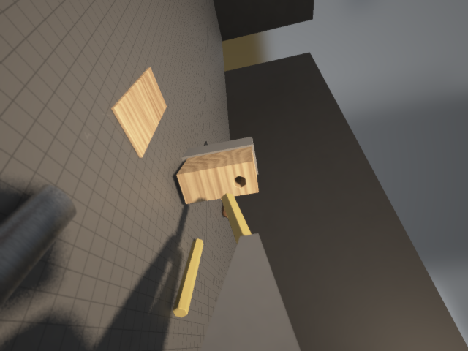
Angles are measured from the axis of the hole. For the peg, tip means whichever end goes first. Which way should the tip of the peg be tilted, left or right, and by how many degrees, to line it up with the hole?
Right, 14 degrees
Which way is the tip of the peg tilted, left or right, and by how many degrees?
Left, 14 degrees
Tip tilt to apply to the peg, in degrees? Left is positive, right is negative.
-14°
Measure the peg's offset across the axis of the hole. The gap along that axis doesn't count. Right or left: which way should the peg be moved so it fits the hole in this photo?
right
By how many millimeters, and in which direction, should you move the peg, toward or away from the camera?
3.4 mm toward the camera
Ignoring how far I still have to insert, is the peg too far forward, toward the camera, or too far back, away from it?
It's too far back.
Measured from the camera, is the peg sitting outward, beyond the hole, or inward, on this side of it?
Outward
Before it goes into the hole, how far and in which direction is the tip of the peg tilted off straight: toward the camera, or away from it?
3° away from the camera
